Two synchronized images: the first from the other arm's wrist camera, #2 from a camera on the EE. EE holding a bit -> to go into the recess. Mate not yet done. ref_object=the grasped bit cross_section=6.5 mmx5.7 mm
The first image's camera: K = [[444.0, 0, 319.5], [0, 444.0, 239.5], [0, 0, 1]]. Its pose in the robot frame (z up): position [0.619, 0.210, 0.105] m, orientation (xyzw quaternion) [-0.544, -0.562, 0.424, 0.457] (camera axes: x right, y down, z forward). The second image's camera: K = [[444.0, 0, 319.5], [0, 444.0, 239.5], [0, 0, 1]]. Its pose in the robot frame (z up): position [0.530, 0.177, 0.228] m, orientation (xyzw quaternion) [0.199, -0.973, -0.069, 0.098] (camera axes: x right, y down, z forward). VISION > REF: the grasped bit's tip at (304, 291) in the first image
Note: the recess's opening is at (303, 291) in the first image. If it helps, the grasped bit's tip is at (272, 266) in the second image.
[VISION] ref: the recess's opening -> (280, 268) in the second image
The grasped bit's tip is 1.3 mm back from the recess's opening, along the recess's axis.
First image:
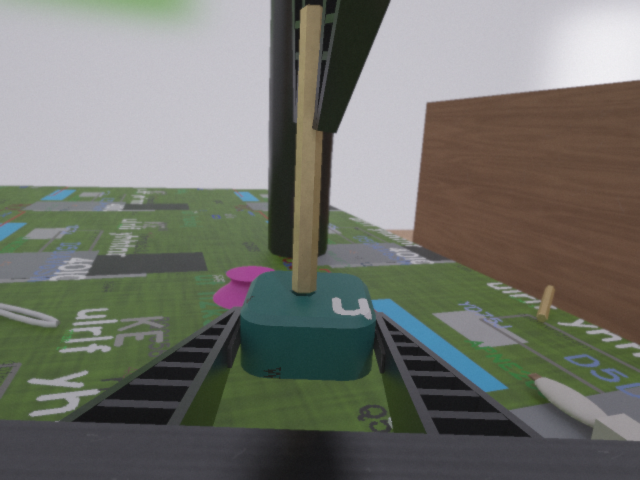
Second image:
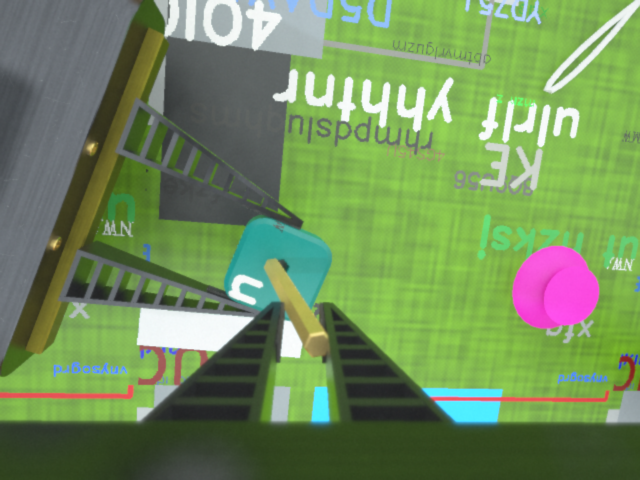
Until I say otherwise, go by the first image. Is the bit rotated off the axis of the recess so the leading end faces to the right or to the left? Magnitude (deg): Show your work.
Leading end at (304, 291)
50 mm back along its center line: (310, 97)
If it were straight, that would be at (311, 94)
The difference has a component of 0.5 px to the left
At about 4.1 px/mm, that's 0.5 / 4.1 = 0.1 mm
Its tail end leans asin(0.1 / 50) = 0° that way
Answer: 0°
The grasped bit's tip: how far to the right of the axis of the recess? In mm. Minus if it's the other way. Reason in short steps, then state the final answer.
Leading end at (304, 291), recess at (303, 291)
Gap along the axis ≈ 1.3 mm
Pushed straight in, it lands at (303, 295)
Its miss has a component of 0.5 px to the right
Scale that way ≈ 3.7 px/mm
Offset = 0.5 / 3.7 = 0.1 mm
Answer: 0.1
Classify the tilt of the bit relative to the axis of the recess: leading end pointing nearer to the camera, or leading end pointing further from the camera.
nearer
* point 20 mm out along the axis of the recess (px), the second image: (282, 280)
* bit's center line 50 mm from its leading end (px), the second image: (299, 312)
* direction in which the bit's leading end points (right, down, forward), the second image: [-0.25, -0.19, 0.95]
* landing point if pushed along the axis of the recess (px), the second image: (272, 265)
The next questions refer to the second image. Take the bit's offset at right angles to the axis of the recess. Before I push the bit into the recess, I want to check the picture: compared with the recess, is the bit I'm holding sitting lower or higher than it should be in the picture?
higher
